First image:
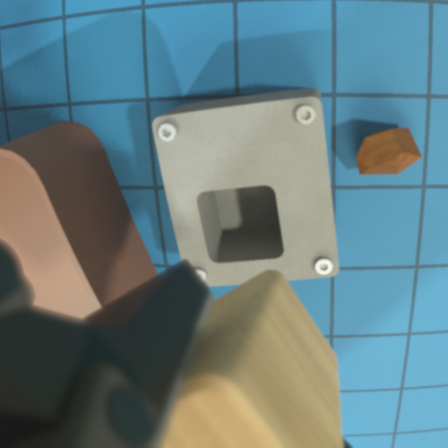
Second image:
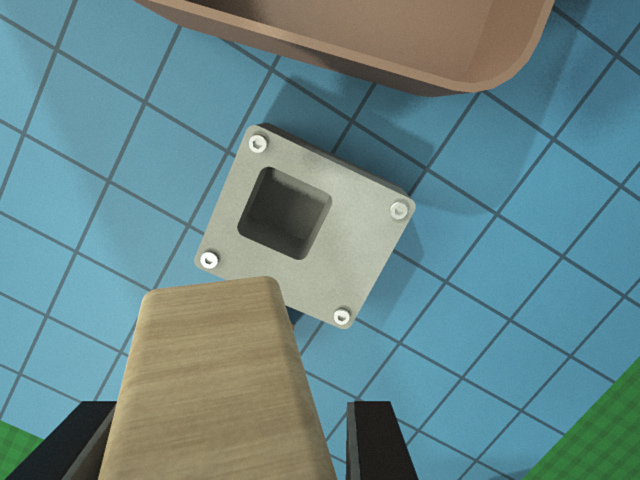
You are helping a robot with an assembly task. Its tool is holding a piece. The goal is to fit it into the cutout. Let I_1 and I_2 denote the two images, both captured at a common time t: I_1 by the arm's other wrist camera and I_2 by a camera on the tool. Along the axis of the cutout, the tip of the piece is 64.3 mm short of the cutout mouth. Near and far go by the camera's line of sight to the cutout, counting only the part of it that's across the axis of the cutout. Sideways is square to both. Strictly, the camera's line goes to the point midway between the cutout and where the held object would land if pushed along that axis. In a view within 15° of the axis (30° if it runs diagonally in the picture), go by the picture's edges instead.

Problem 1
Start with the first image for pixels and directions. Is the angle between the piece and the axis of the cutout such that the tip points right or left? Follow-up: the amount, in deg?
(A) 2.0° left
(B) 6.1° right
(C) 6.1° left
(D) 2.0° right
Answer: B
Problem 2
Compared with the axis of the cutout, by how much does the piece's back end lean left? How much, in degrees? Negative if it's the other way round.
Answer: +6.1
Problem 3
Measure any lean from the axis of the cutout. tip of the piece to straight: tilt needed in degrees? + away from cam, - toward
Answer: -16.2°
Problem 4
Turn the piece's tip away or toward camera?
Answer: toward
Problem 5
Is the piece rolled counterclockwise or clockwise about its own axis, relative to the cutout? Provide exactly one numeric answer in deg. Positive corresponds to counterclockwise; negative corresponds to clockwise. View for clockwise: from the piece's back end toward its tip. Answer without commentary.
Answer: +25.4
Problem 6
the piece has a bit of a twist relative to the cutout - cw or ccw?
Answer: ccw
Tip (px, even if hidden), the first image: x=258, y=344
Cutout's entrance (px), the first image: x=240, y=225
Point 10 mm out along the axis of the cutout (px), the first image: x=235, y=237
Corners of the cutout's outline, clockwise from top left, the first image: x=194, y=192, x=274, y=184, x=285, y=257, x=210, y=263
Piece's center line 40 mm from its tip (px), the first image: x=220, y=438
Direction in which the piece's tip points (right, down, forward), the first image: [0.02, 0.01, 1.00]
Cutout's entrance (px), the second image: x=284, y=214
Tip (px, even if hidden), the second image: x=218, y=333
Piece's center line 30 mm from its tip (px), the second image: x=223, y=449
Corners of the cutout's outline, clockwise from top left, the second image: x=263, y=163, x=336, y=196, x=303, y=263, x=234, y=232
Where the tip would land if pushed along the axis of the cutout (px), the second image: x=262, y=243
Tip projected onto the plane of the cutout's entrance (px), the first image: x=278, y=229
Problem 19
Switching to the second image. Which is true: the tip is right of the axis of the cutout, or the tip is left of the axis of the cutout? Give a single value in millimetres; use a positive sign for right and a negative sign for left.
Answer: -2.8
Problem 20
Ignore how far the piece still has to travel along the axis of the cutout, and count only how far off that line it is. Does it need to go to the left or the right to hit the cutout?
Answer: right
